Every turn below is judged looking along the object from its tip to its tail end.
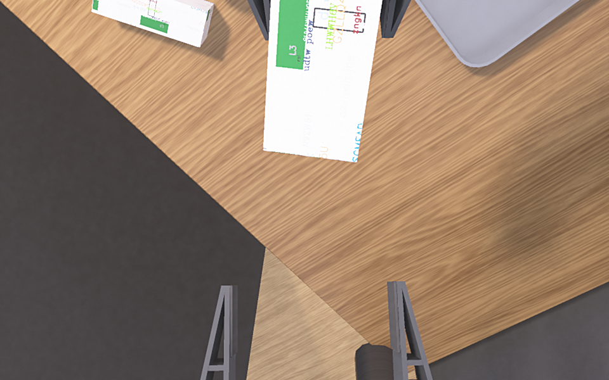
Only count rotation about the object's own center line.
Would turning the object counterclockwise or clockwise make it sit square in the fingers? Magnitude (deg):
5° clockwise
